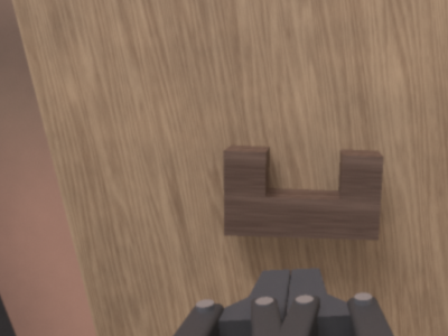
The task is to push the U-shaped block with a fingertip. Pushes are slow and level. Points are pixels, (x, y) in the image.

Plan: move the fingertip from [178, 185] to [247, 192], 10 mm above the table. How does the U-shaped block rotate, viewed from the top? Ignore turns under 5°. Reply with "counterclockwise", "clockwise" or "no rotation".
no rotation
